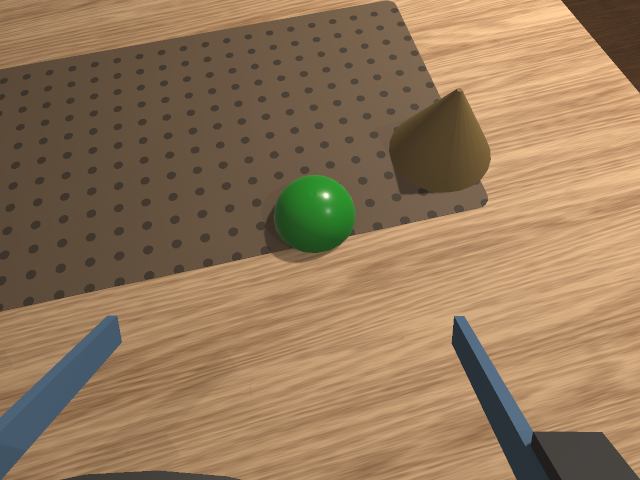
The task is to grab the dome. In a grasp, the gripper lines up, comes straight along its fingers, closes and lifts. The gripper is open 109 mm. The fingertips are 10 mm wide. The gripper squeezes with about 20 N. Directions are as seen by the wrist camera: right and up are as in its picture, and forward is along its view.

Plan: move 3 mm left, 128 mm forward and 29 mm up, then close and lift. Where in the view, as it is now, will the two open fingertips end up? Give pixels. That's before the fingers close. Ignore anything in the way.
[210, 239] and [384, 238]

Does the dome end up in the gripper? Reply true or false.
false
